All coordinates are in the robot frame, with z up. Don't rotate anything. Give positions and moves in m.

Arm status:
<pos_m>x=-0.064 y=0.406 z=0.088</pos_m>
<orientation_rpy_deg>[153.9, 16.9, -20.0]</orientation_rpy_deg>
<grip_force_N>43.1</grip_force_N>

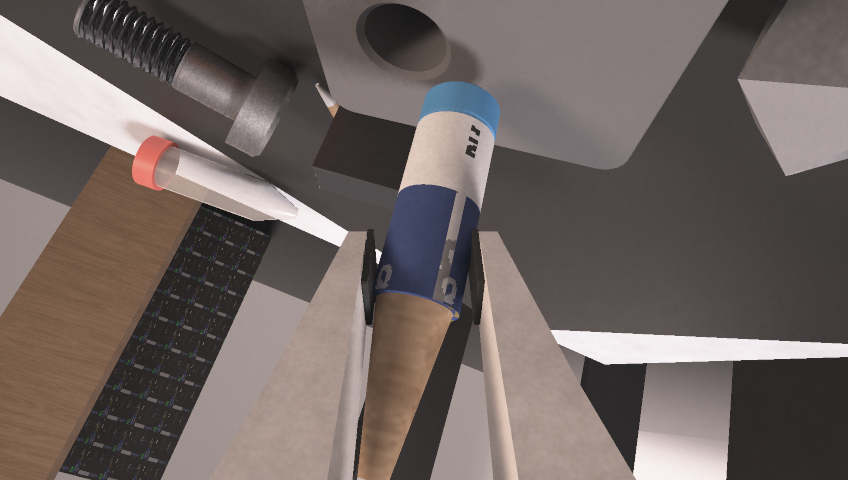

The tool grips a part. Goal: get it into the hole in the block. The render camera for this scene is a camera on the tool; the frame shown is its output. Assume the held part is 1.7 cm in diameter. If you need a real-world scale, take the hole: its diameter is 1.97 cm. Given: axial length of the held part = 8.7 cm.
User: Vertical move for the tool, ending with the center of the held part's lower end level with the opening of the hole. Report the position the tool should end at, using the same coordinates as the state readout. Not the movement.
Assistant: x=-0.064 y=0.406 z=0.078
